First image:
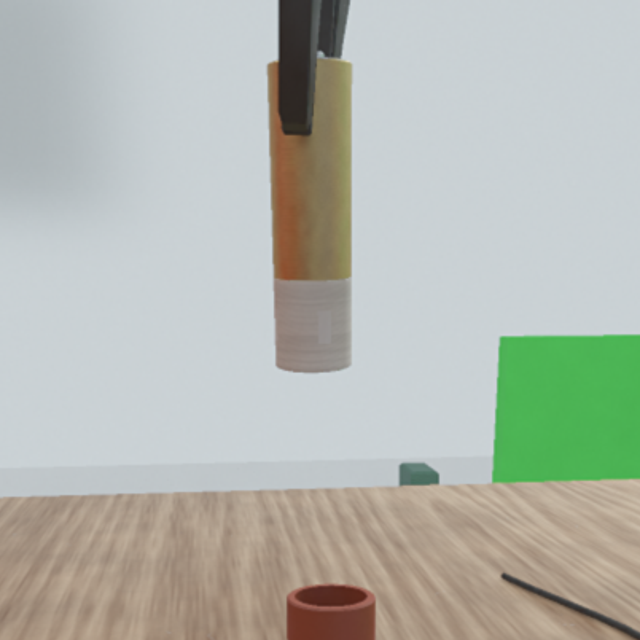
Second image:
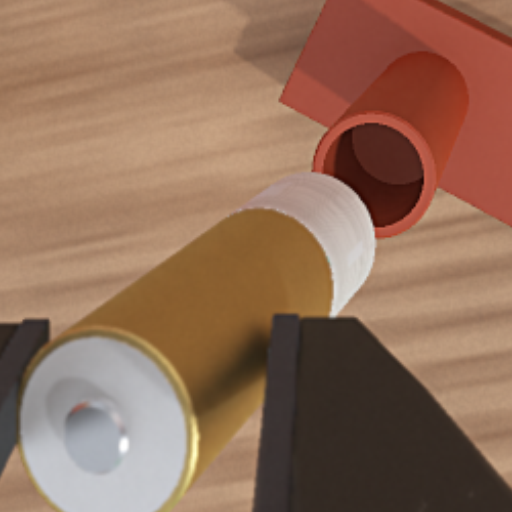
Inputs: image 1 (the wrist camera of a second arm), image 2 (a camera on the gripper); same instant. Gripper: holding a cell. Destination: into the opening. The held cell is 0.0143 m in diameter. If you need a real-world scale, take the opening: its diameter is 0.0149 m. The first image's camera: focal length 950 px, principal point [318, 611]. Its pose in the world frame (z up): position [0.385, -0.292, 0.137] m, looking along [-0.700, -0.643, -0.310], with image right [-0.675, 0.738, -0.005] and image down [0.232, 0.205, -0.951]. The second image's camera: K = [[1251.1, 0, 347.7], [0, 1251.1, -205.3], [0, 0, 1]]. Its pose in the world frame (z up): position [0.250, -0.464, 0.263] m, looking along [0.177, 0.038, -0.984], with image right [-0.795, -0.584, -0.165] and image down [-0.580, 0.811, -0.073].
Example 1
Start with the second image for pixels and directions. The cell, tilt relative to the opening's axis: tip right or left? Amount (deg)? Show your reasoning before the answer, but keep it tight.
Tip at [313, 237]
50 mm back along its center line: [101, 431]
If it were straight, that would be at [174, 434]
The difference has a component of 75.2 px left
At about 13.69 px/mm, that's 75.2 / 13.69 = 5.5 mm
Its tail end leans asin(5.5 / 50) = 6° that way, so its tip points right
Answer: 6 degrees right

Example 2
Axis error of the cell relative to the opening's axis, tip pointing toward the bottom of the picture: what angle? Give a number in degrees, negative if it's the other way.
0

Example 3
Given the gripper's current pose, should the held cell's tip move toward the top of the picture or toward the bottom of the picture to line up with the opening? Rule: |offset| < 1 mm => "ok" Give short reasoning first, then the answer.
Tip at [313, 237], opening at [372, 175]
Gap along the axis ≈ 45.1 mm
Pushed straight in, it lands at [373, 152]
Its miss has a component of 23.0 px toward the top of the picture
Scale that way ≈ 7.06 px/mm
Offset = 23.0 / 7.06 = 3.3 mm
Answer: down
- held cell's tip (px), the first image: [313, 366]
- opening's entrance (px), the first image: [331, 595]
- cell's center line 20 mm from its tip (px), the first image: [311, 253]
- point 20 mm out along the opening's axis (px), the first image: [330, 498]
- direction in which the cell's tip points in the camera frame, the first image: [0.01, 0.91, 0.41]
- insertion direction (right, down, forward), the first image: [0.01, 0.95, 0.31]
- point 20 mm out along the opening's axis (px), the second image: [350, 210]
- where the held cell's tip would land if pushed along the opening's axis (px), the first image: [315, 595]

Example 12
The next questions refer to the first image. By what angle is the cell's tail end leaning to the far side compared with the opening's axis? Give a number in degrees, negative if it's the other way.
-6

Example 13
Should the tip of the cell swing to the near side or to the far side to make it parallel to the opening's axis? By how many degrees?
6 degrees to the near side
